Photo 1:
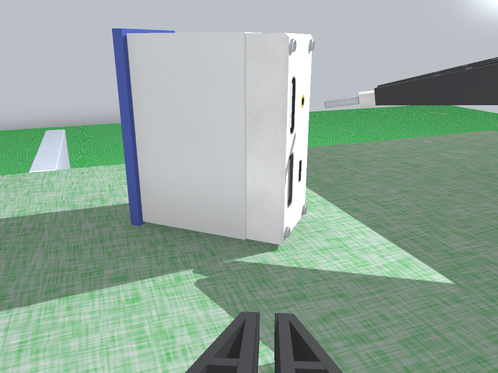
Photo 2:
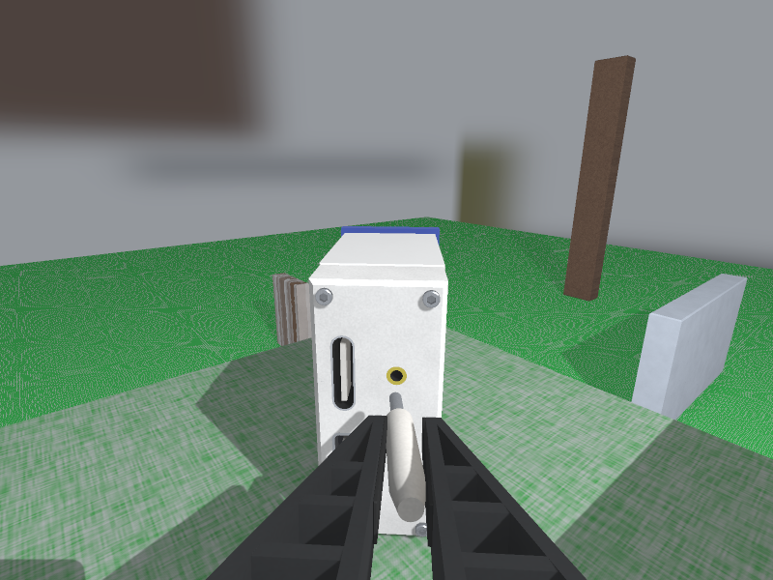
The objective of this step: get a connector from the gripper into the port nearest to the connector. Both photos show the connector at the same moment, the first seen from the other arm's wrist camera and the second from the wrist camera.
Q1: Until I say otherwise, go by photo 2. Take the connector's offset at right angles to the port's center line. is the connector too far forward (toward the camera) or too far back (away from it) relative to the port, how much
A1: too far back, 1 mm

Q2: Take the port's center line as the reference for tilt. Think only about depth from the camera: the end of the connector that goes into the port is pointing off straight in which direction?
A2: Away from the camera

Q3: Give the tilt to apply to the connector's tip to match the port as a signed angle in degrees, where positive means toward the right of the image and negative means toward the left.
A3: +4.4°

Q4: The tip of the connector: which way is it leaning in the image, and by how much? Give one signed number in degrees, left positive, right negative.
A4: 4.4°

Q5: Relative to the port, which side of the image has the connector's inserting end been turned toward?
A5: Left
